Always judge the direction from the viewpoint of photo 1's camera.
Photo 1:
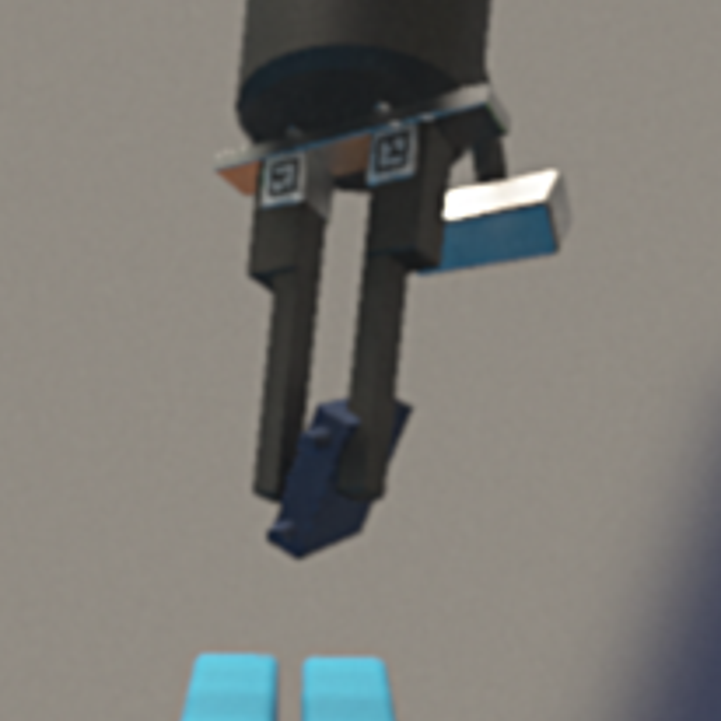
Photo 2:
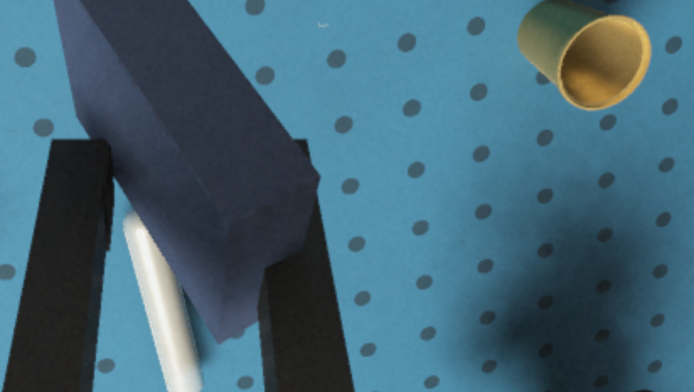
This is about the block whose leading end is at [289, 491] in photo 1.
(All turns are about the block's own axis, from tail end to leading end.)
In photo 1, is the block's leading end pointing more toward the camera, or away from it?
Toward
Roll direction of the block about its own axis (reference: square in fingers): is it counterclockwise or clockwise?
Clockwise
